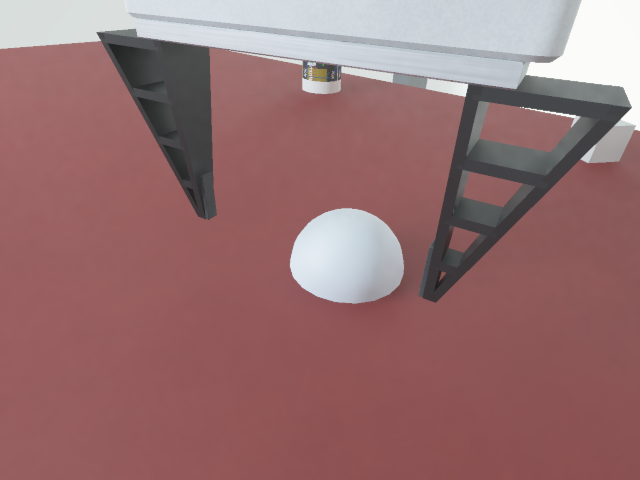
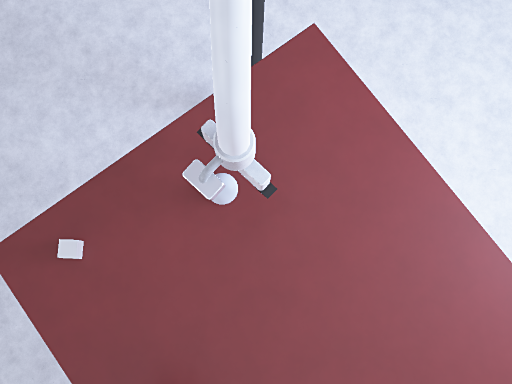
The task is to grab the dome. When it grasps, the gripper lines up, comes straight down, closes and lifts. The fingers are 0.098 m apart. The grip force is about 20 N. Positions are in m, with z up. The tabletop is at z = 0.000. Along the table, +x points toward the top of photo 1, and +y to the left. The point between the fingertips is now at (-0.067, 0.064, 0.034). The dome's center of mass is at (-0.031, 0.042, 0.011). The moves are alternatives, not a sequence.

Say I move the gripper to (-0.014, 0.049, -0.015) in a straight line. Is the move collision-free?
No

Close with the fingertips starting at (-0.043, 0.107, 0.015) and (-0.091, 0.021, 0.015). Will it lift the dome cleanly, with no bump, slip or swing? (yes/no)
no
